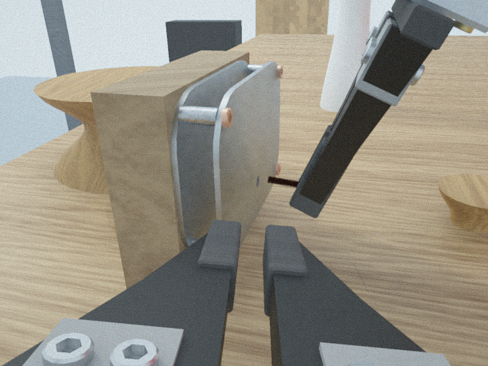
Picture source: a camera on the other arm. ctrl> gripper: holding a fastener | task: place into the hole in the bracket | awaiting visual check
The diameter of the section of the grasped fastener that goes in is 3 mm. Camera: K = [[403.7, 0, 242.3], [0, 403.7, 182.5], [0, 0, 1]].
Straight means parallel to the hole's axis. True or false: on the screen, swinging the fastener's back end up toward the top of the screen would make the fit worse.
False
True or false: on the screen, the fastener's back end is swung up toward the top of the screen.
False
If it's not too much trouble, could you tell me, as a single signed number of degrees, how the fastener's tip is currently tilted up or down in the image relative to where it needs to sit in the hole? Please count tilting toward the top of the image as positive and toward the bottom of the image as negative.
+3°
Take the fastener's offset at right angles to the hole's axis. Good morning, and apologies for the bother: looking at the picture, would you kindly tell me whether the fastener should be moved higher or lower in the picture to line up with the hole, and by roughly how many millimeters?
Lower, by 1.2 mm
